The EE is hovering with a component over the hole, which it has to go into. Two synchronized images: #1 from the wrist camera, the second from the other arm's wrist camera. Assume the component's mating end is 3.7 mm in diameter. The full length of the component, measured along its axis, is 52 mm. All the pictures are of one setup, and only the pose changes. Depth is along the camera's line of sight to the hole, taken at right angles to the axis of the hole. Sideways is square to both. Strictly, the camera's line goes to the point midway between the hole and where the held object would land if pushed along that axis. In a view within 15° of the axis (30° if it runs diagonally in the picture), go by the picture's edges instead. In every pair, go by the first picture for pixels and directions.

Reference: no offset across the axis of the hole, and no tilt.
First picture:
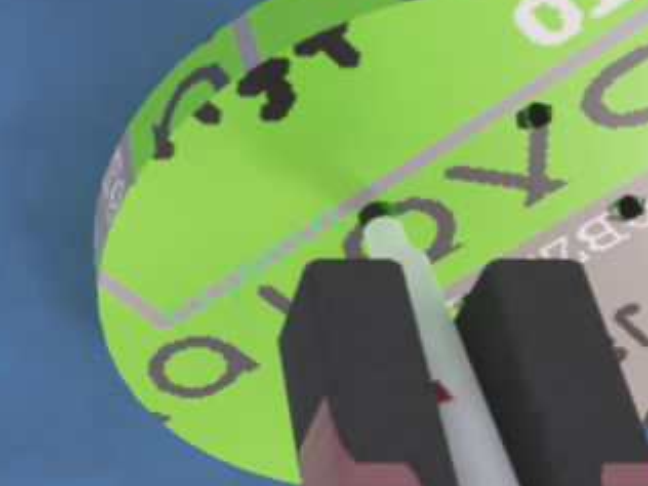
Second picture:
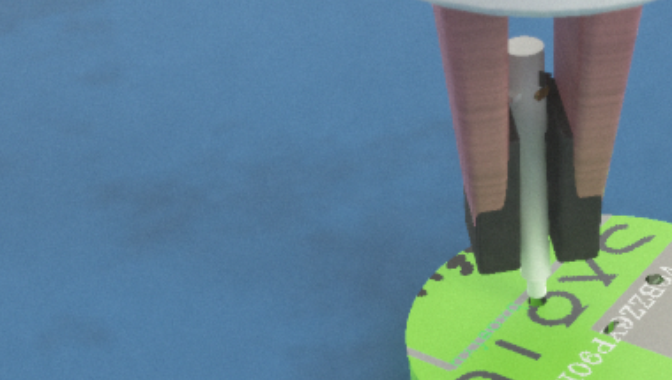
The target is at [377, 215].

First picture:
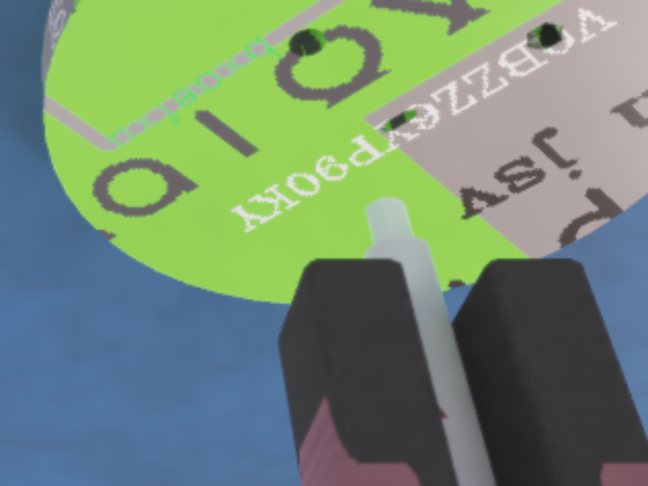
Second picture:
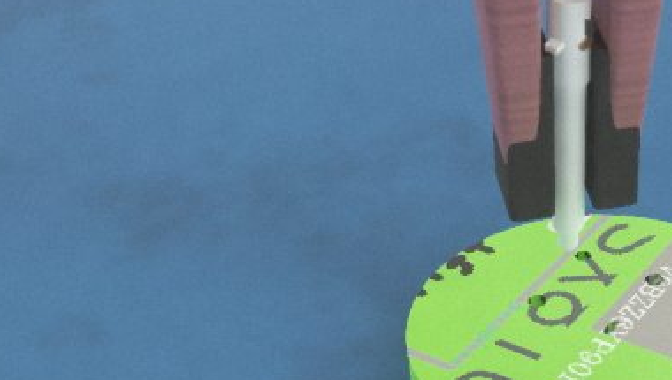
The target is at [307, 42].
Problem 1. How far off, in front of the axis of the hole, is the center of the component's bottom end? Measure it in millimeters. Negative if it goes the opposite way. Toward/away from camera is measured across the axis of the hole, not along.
-7.5
